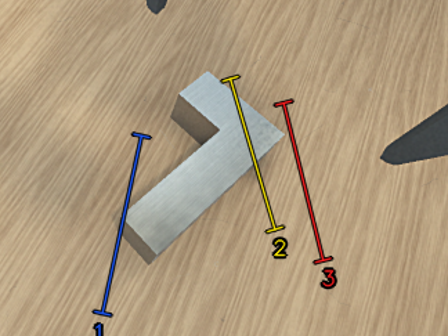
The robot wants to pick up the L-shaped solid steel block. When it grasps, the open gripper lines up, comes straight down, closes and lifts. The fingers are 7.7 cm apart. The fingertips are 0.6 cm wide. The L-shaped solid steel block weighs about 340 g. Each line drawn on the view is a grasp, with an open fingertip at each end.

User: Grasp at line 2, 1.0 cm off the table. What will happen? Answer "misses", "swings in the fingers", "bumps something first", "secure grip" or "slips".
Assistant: slips
